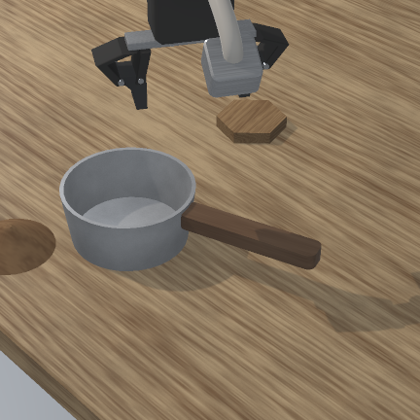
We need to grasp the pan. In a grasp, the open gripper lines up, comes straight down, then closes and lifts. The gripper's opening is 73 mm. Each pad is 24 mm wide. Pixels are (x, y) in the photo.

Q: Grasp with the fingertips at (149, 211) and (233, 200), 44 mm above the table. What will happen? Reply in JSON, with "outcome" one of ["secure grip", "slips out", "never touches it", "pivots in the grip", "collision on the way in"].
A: {"outcome": "pivots in the grip"}
